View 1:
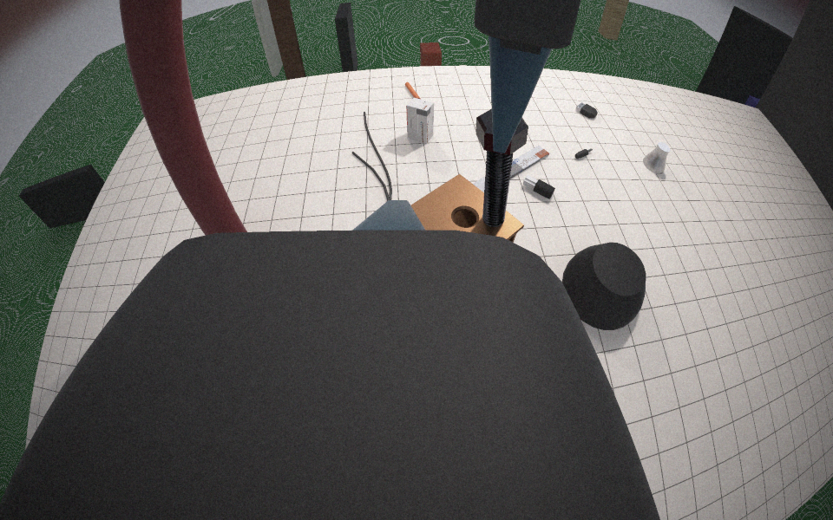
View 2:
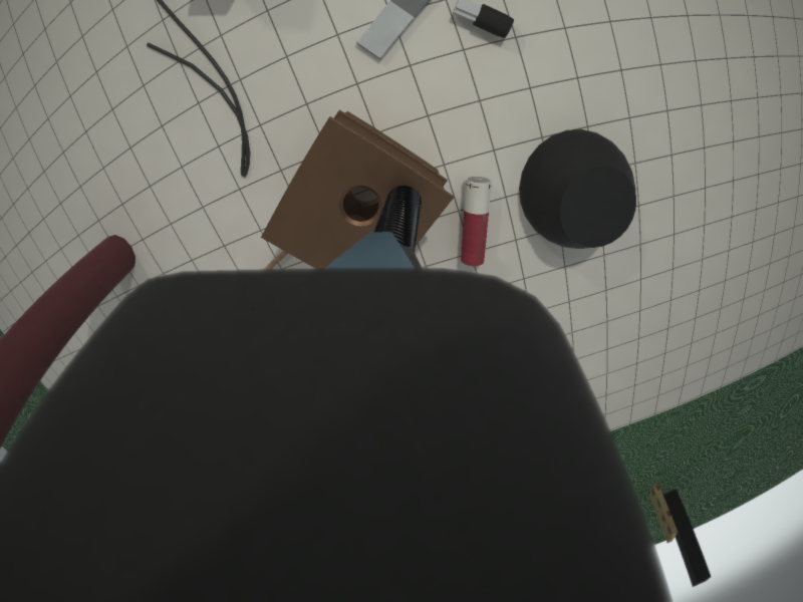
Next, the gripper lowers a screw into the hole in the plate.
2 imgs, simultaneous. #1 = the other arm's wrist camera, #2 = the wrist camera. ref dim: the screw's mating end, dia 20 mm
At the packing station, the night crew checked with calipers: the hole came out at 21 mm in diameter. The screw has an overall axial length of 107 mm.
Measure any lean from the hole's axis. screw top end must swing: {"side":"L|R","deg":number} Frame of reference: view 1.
{"side":"R","deg":5.2}
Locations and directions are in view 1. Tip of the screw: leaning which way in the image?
Right
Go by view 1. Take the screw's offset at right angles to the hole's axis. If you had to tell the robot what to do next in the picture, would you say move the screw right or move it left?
I'd say move it left.
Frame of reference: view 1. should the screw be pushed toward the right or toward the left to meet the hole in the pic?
toward the left
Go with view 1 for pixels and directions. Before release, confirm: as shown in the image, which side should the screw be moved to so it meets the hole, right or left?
Left
